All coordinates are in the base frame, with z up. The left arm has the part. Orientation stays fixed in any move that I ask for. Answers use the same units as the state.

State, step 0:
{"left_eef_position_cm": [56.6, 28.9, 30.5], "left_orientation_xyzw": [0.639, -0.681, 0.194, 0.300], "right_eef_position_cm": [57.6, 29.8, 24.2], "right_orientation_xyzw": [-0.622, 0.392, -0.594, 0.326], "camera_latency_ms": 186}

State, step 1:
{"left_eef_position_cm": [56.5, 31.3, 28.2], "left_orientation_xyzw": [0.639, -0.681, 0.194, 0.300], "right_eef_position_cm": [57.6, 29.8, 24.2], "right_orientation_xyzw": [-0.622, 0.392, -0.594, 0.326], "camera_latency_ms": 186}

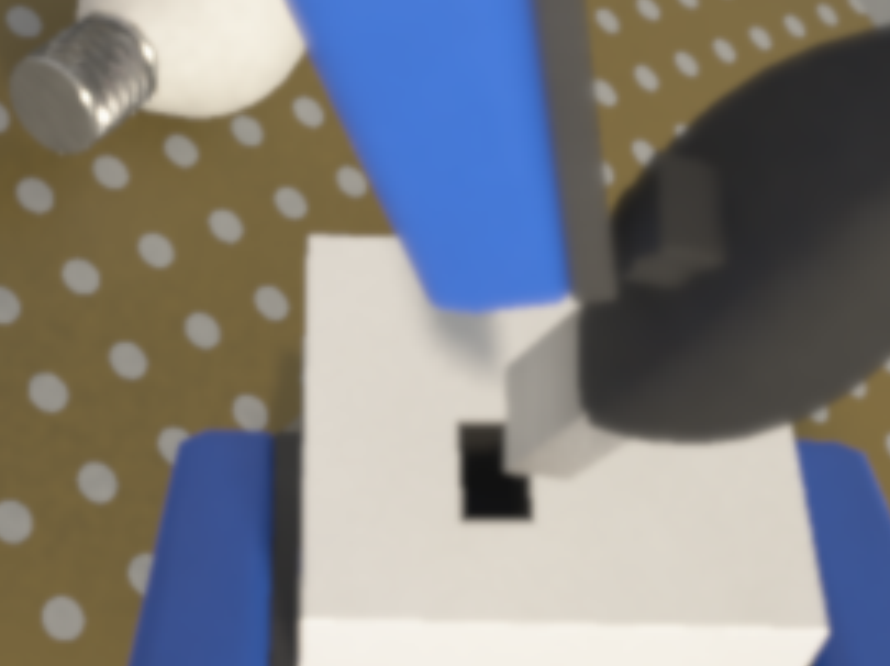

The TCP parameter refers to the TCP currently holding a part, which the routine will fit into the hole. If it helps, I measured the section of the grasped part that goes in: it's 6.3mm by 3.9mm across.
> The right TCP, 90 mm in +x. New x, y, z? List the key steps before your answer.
Now at [57.6, 29.8, 24.2]
Move by [9.0, 0.0, 0.0]
x: 57.6 + 9.0 = 66.6
y: 29.8 + 0.0 = 29.8
z: 24.2 + 0.0 = 24.2
Answer: [66.6, 29.8, 24.2]
